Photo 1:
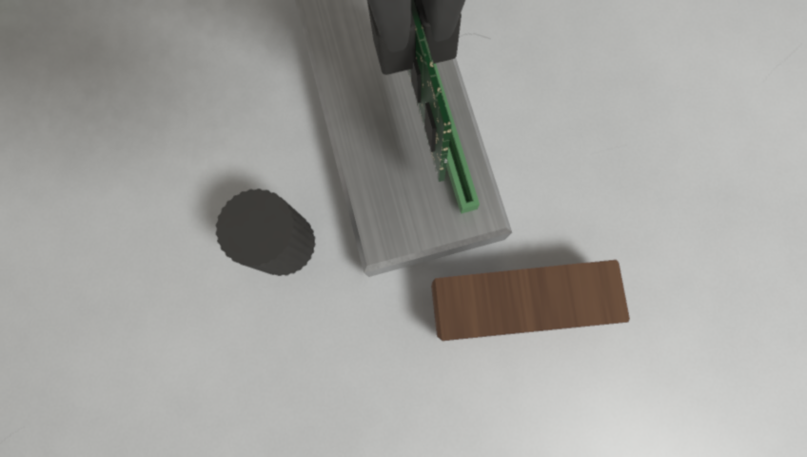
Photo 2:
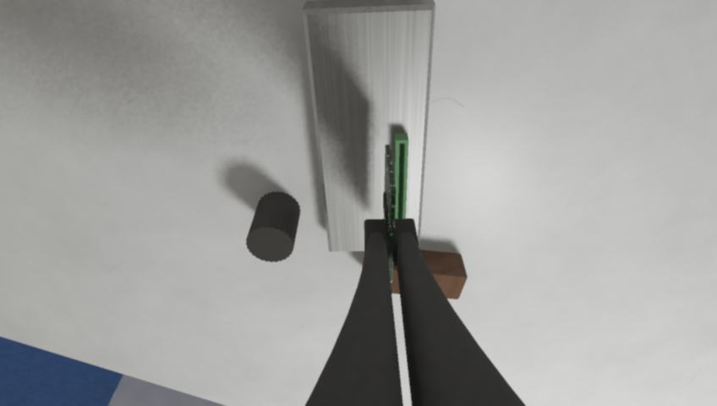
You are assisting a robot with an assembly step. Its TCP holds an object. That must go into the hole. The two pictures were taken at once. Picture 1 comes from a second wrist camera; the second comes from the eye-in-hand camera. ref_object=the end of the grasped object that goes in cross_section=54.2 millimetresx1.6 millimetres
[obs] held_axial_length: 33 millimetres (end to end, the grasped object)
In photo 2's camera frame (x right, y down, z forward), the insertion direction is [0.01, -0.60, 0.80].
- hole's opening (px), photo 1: (443,116)
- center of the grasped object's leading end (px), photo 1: (416,93)
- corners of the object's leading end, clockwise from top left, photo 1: (392,17), (397,16), (443,178), (437,179)
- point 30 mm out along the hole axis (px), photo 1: (448,62)
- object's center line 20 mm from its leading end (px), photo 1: (415,50)
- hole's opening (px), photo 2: (400,198)
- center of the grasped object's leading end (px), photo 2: (385,203)
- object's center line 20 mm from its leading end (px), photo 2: (388,233)
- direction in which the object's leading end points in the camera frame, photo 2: [-0.01, -0.56, 0.83]
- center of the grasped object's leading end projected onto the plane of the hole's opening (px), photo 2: (384,190)
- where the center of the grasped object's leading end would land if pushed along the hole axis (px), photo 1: (417,108)
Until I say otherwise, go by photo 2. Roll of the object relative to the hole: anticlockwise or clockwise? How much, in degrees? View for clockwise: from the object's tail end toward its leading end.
1.2° clockwise
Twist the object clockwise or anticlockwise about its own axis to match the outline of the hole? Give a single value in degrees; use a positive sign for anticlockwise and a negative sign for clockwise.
1.2
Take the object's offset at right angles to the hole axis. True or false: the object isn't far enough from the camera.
True
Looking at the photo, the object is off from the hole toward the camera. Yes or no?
Yes
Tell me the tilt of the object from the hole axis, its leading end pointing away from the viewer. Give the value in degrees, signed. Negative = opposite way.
2.9
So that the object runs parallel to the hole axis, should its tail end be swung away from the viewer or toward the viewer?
away
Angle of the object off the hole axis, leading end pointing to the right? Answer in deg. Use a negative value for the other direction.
-1.2
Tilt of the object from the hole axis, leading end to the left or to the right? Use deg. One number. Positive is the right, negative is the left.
-1.2
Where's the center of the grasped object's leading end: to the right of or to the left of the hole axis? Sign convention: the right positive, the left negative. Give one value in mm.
-6.5
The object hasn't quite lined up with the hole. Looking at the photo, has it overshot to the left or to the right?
It has overshot to the left.
